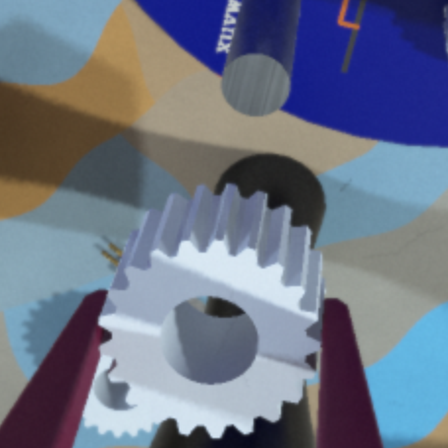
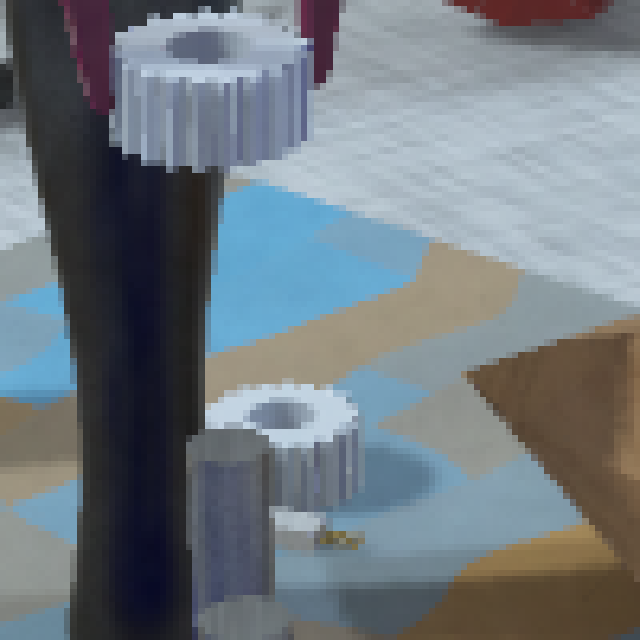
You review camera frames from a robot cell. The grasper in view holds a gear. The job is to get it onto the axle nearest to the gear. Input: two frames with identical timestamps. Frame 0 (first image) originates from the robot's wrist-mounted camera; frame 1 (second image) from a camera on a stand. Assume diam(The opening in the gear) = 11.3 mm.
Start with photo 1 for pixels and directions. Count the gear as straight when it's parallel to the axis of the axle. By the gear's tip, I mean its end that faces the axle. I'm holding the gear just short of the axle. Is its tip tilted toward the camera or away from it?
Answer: Away from the camera.
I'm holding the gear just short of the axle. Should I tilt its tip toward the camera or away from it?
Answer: Toward the camera.
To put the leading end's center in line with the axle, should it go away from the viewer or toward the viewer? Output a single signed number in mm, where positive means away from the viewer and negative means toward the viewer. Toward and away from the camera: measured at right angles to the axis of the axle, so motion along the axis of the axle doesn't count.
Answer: -3.6
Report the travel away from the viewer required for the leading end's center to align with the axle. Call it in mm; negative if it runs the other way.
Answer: -3.6
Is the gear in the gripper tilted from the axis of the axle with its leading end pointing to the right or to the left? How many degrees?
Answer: right, 1°
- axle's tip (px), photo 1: (255,85)
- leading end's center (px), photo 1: (223,277)
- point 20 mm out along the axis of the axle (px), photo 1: (242,153)
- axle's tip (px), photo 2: (228,444)
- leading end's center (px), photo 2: (210,132)
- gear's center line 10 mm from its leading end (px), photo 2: (209,59)
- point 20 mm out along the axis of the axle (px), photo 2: (223,302)
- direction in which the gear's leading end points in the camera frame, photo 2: [-0.01, 0.93, 0.35]
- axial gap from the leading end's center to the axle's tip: 42.0 mm
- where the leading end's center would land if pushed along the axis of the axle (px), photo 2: (221,433)
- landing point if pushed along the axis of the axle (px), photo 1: (254,106)
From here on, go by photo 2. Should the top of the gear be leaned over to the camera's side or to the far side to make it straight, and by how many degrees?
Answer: To the far side, 2 degrees.
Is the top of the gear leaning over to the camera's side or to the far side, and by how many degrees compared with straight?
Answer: To the camera's side, 2 degrees.
